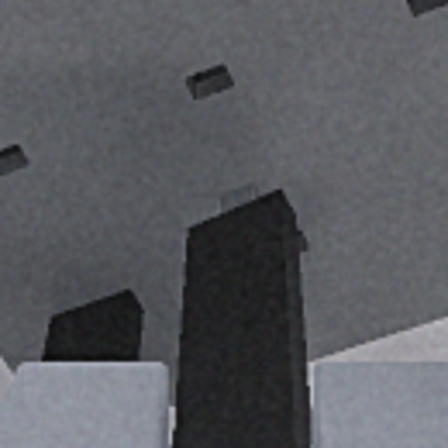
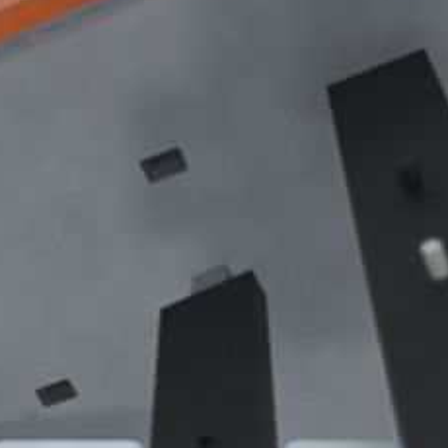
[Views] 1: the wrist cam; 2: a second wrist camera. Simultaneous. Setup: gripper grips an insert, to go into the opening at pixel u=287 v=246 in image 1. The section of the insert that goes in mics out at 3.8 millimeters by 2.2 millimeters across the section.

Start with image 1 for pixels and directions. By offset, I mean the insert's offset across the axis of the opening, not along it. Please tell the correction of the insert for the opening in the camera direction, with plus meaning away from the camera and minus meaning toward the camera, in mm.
+9.7 mm
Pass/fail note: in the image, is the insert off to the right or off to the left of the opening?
Off to the left
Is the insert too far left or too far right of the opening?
left
